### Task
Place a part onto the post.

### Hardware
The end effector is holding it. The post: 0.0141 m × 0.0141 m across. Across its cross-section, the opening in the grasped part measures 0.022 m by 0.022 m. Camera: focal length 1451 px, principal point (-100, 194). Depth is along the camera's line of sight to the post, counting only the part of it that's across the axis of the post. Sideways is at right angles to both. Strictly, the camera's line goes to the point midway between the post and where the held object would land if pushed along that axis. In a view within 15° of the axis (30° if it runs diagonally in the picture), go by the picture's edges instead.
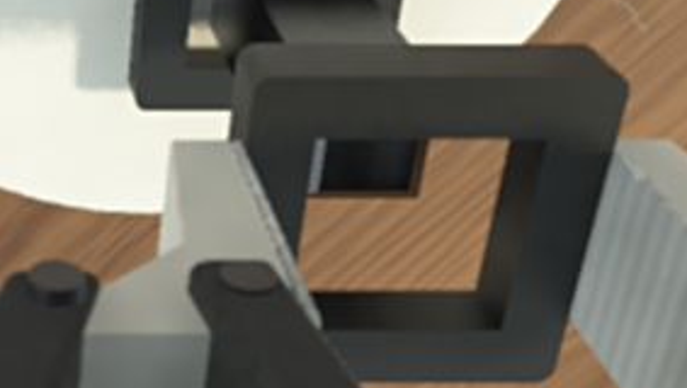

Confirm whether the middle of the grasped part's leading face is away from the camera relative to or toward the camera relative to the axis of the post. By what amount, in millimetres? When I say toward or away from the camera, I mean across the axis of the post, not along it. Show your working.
Leading end at (389, 199), post at (370, 150)
Gap along the axis ≈ 8.0 mm
Pushed straight on, it lands at (367, 163)
Its miss has a component of 10.2 px away from the camera
Scale that way ≈ 7.86 px/mm
Offset = 10.2 / 7.86 = 1.3 mm
Final answer: away, 1.3 mm
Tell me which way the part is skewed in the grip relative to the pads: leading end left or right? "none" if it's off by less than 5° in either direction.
none
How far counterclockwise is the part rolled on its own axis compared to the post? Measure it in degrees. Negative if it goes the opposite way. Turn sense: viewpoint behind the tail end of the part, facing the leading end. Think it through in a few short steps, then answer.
Across its leading end, its midline runs from (218, 199) to (559, 199)
Matched to the post, that would run from (218, 199) to (559, 199)
So it's rolled about 0°
Final answer: 0
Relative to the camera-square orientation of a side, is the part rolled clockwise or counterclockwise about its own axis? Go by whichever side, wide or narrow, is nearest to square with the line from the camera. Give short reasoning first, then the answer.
Across its leading end, its midline runs from (218, 199) to (559, 199)
Square to the camera, that would run from (237, 281) to (550, 113)
So it's rolled about 35° clockwise
Final answer: clockwise
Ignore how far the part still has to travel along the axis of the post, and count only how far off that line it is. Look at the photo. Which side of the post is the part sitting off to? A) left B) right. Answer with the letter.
A
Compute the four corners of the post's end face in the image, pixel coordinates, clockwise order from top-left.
(330, 108), (425, 108), (409, 191), (317, 191)
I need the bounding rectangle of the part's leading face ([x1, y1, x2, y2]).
[201, 42, 599, 340]
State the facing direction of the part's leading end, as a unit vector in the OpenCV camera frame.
[0.00, -0.49, 0.87]
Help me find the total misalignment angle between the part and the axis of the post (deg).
0°
